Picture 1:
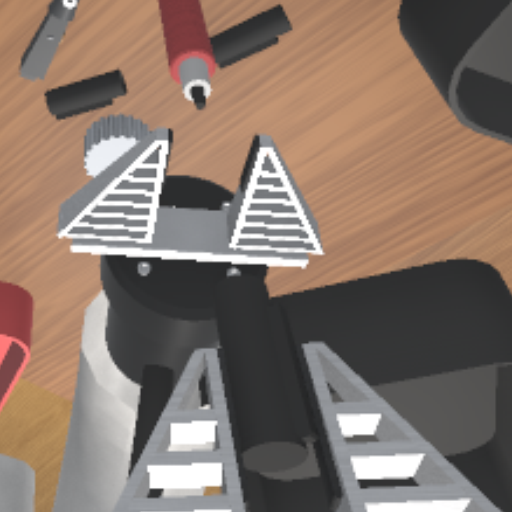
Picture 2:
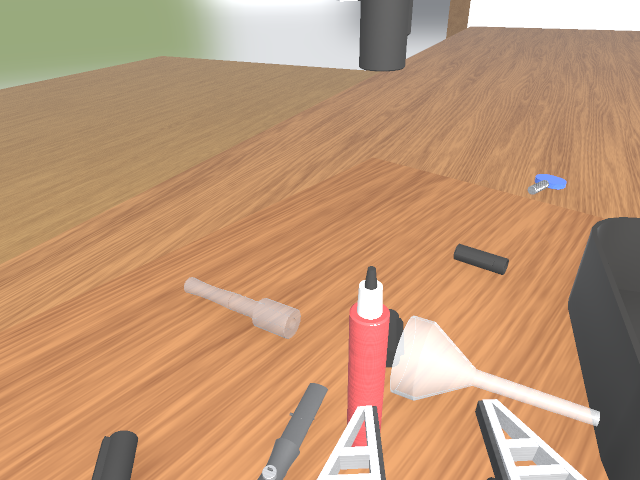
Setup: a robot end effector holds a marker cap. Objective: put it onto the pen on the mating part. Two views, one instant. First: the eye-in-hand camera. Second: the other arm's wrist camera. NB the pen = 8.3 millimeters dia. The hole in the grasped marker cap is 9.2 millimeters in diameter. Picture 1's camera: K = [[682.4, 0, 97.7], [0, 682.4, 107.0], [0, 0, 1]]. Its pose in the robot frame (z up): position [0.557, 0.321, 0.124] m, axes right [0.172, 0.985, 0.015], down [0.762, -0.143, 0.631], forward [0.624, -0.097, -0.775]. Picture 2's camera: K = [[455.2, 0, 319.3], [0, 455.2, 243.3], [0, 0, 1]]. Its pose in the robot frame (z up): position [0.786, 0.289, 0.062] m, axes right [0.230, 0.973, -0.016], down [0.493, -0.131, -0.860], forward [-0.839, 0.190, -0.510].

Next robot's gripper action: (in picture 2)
It's lined up and straight, so slide it straight on.
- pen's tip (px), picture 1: (200, 106)
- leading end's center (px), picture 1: (239, 290)
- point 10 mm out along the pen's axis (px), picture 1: (205, 130)
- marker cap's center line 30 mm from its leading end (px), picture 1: (270, 441)
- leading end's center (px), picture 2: (381, 67)
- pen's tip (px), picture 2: (371, 268)
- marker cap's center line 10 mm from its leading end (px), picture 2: (384, 21)
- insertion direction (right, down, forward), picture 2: [0.02, 0.86, 0.51]
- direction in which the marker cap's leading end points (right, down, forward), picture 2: [0.02, 0.86, 0.51]
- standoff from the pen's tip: 58.6 mm
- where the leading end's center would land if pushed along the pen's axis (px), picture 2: (371, 268)
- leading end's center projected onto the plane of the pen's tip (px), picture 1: (200, 106)
